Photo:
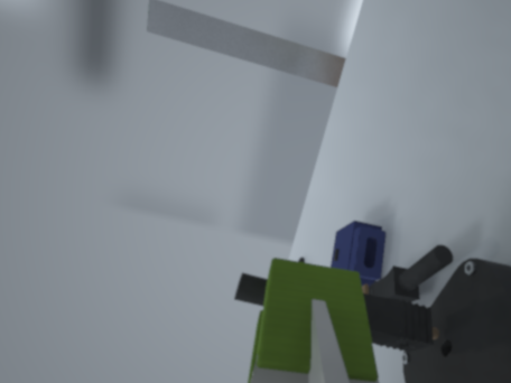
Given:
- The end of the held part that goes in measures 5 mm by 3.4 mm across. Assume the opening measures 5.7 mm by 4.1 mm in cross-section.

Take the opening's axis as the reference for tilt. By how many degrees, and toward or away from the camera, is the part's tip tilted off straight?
4 degrees, away from the camera.
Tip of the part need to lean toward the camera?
Yes
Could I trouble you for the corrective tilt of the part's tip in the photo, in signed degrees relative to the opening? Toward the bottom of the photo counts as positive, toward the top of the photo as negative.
-3°
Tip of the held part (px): [434, 333]
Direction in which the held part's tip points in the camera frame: [0.94, 0.29, 0.20]
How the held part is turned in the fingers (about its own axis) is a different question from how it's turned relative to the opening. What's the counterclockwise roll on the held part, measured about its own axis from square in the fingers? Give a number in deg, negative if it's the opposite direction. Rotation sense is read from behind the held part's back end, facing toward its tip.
-24
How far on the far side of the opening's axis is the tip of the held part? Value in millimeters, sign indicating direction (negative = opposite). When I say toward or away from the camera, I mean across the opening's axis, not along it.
+2.5
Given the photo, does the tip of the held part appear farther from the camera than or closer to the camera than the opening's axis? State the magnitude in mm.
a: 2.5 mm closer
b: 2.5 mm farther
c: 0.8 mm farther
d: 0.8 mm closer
b
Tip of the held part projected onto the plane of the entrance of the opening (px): [442, 335]
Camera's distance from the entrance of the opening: 11.9 cm
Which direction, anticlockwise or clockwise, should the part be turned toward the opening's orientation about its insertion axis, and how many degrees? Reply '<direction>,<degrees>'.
anticlockwise,24
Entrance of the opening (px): [446, 347]
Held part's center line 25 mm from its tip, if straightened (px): [361, 320]
